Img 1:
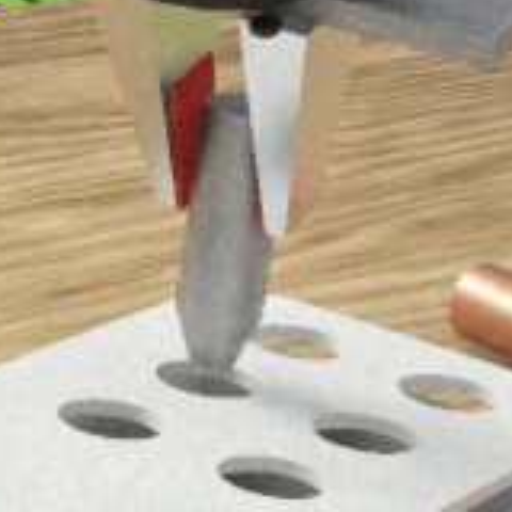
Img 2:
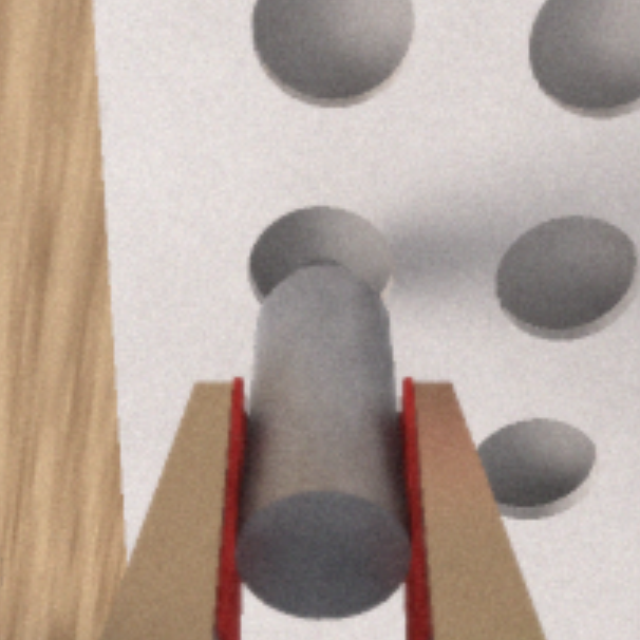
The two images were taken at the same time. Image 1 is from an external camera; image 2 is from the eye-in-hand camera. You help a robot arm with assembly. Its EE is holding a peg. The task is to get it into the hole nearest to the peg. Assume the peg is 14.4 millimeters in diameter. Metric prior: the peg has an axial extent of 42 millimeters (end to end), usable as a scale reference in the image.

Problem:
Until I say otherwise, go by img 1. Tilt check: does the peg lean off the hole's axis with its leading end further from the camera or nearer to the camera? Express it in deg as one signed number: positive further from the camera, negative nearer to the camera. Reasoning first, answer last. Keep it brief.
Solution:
Leading end at (211, 360)
30 mm back along its center line: (237, 180)
If it were straight, that would be at (238, 180)
The difference has a component of 0.0 px nearer to the camera
At about 1.74 px/mm, that's 0.0 / 1.74 = 0.0 mm
Its rear end leans asin(0.0 / 30) = 0° that way
So: 0
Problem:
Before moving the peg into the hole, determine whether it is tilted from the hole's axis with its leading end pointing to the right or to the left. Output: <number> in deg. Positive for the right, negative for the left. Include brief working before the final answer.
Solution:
Leading end at (211, 360)
30 mm back along its center line: (237, 180)
If it were straight, that would be at (238, 180)
The difference has a component of 0.7 px to the left
At about 6.28 px/mm, that's 0.7 / 6.28 = 0.1 mm
Its rear end leans asin(0.1 / 30) = 0° that way
So: 0
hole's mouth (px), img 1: (207, 378)
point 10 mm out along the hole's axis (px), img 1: (216, 319)
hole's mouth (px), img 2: (321, 271)
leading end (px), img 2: (323, 286)
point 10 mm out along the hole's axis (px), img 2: (321, 318)
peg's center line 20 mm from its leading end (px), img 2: (323, 391)
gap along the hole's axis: 3.2 mm
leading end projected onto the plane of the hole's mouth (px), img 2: (323, 271)
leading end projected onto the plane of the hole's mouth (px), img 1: (208, 379)
